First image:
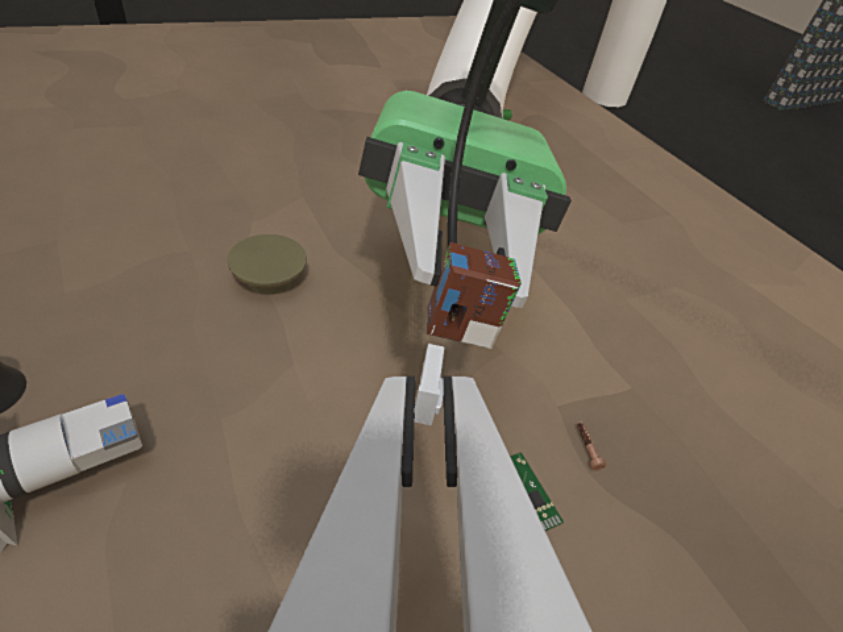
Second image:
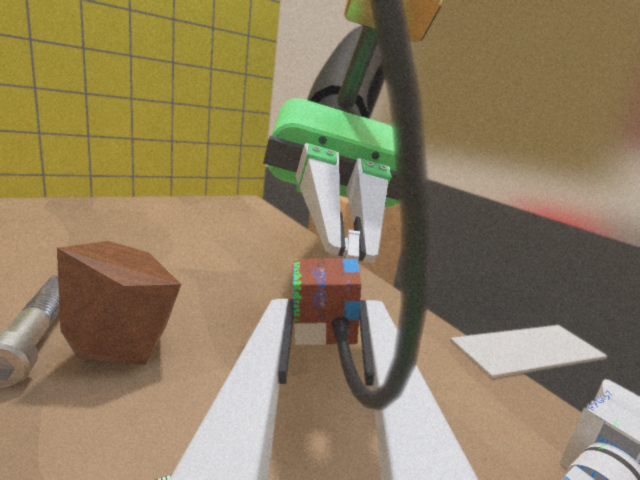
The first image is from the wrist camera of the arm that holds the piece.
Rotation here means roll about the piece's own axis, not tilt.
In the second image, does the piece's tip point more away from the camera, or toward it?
Toward

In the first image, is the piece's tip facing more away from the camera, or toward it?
Away

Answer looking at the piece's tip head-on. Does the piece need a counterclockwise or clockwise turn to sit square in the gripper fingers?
Clockwise

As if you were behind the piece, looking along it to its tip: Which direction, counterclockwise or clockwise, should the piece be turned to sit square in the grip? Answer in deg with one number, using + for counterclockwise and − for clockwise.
10

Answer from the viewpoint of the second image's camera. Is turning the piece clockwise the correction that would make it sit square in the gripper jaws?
Yes
